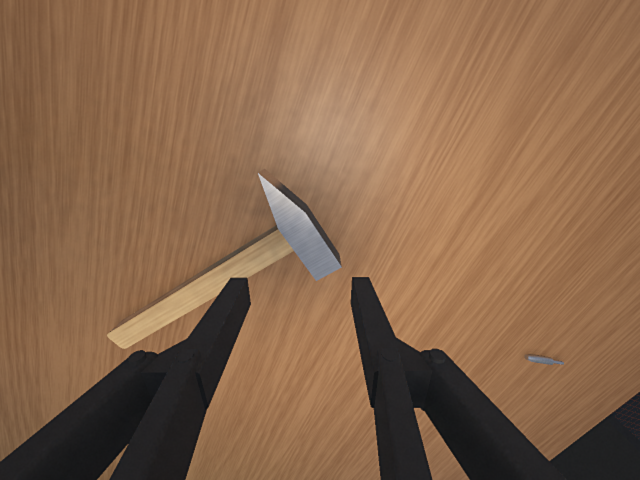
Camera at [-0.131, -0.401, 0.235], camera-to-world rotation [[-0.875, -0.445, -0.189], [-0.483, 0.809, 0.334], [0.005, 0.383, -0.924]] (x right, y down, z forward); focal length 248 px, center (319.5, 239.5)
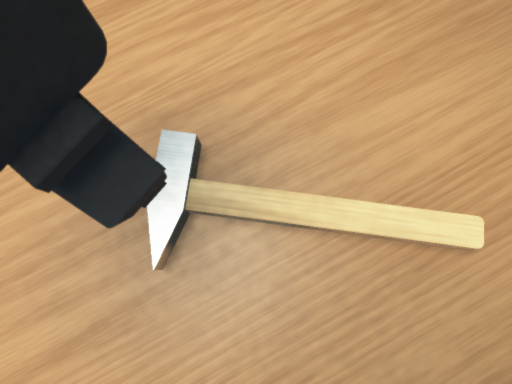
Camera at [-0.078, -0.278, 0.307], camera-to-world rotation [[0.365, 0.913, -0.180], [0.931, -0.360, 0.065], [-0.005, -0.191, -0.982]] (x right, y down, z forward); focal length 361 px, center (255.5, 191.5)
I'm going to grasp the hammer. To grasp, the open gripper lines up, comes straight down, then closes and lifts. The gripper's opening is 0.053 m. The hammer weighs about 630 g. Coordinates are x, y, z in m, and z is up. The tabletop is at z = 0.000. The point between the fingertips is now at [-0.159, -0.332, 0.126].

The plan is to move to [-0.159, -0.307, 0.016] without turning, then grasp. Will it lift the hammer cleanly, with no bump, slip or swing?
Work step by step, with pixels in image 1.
Open fingertips: [269, 245] and [324, 245]
Their height above the table: 0.016 m
Way in: a finger hits the hammer at [324, 242].
Answer: No.

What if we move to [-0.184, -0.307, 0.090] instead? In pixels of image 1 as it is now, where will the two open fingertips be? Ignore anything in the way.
[282, 303] and [357, 302]

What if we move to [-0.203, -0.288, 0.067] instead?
[296, 311] and [360, 311]

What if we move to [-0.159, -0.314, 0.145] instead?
[224, 342] and [336, 341]
